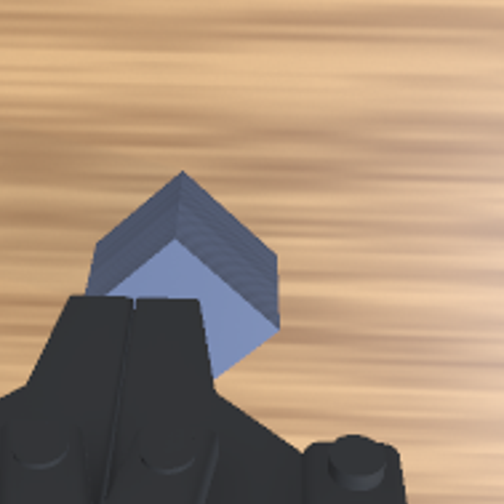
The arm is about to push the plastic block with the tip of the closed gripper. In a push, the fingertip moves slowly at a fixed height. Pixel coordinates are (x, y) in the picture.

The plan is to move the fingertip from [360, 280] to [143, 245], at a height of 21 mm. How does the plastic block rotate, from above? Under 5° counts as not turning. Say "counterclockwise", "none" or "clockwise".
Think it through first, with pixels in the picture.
In the picture, it goes mostly left.
The center of mass is at [183, 284]. Projected to the push's height, it's at [180, 308].
The push's line passes above the center of mass.
Pushing left, above the center of mass, turns it counterclockwise.
Answer: counterclockwise
